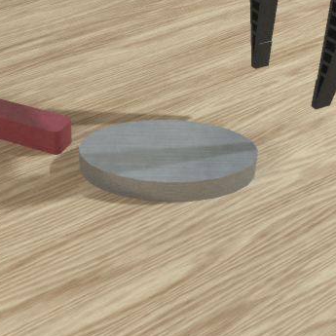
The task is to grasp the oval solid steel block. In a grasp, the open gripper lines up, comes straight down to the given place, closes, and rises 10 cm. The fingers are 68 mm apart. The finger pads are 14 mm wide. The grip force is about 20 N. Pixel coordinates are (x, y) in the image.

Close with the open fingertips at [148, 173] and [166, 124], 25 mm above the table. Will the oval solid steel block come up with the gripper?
No
